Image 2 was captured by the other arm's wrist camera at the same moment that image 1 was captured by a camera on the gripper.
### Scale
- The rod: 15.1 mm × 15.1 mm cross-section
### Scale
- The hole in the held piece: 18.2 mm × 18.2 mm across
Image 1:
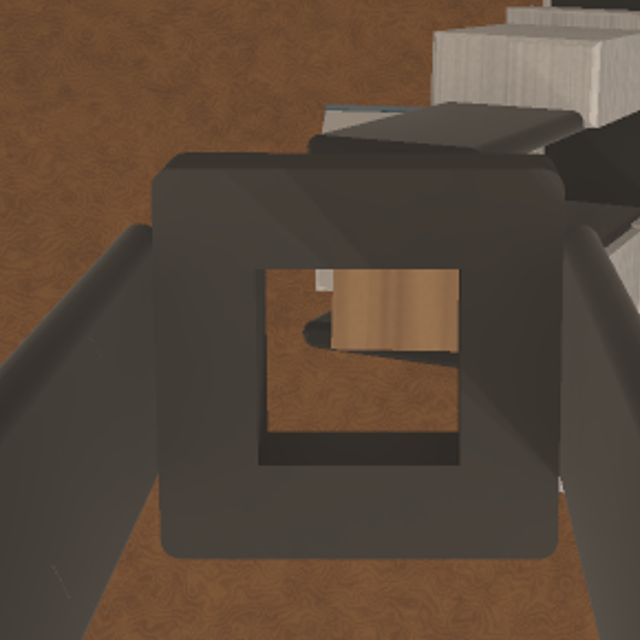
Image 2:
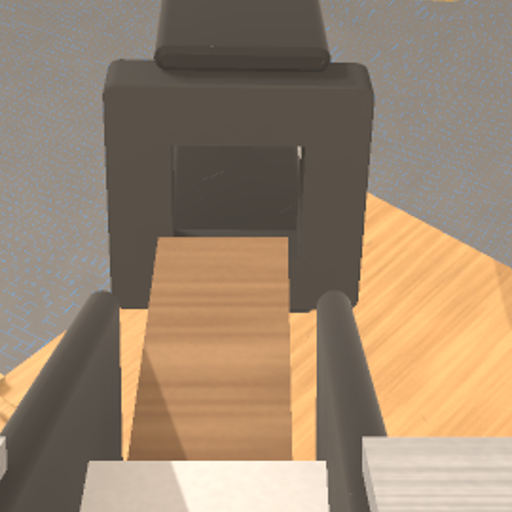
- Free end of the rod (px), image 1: (399, 285)
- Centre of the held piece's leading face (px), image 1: (362, 340)
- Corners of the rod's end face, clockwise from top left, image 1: (334, 218), (468, 222), (463, 351), (331, 349)
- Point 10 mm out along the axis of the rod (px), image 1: (402, 308)
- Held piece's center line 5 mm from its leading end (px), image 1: (360, 356)
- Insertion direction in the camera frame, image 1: [-0.05, -0.12, 0.99]
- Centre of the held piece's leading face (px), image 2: (237, 204)
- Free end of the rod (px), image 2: (224, 289)
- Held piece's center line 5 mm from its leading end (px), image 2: (236, 186)
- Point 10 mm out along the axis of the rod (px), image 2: (226, 242)
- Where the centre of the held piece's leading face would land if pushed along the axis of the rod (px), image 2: (232, 318)
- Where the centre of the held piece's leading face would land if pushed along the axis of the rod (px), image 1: (361, 277)
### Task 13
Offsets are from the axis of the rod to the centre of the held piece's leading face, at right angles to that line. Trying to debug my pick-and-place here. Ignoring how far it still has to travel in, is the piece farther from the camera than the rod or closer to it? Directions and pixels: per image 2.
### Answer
Farther
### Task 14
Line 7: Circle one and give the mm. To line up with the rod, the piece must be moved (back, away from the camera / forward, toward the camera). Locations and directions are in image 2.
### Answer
Forward, toward the camera, 4.3 mm
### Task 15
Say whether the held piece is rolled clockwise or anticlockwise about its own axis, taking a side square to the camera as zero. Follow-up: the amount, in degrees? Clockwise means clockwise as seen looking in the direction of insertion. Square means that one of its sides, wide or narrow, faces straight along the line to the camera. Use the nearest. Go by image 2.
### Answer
Anticlockwise, 2°
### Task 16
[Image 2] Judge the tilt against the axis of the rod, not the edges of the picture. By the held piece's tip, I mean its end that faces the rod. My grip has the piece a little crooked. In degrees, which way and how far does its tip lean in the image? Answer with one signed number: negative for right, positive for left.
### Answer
-2°
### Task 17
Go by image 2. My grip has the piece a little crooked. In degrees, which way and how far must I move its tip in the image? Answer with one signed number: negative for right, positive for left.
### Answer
2°
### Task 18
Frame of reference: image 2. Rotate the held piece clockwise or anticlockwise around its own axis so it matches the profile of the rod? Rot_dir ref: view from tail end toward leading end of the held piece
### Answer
Clockwise
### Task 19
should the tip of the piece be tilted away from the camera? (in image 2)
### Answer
yes
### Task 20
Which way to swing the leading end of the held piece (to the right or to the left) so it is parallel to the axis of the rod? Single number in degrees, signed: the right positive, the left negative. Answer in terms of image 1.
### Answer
-3
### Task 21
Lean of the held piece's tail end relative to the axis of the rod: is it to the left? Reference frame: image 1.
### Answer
Yes
